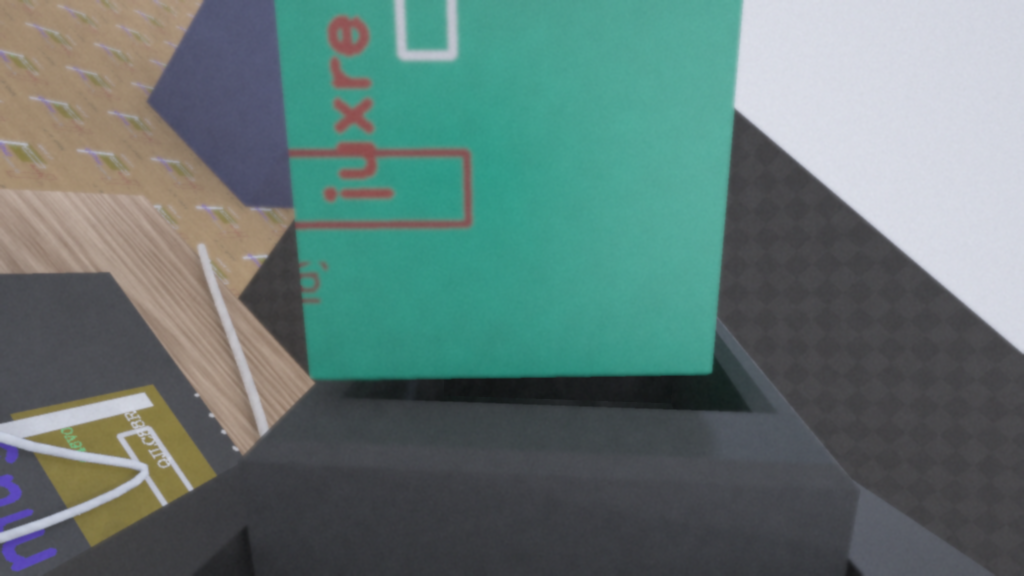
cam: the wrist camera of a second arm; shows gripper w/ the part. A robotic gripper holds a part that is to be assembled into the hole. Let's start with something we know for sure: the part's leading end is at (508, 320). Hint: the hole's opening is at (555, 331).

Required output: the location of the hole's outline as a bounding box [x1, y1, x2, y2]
[358, 289, 758, 406]
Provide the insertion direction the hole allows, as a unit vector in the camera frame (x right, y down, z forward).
[0.01, 0.96, 0.26]
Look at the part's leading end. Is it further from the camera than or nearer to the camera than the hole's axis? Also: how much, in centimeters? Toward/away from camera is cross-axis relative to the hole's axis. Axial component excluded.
0.2 cm nearer
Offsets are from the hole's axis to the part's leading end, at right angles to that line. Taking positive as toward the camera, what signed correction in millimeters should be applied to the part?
-2 mm
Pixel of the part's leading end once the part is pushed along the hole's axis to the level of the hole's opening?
(508, 335)
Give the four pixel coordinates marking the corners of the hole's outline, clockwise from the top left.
(440, 289), (679, 293), (758, 406), (358, 392)
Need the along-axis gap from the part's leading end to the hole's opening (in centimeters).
0.3
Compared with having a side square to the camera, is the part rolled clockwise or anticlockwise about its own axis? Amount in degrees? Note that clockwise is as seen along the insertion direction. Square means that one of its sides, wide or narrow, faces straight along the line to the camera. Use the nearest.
1 deg anticlockwise
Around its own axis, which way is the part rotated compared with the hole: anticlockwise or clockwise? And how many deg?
7 deg anticlockwise
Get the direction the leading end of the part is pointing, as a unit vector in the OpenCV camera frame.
[0.00, 0.97, 0.24]
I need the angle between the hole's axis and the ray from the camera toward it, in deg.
70
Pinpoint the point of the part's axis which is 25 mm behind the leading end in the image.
(507, 186)
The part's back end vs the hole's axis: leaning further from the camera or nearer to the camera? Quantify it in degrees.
2 deg further
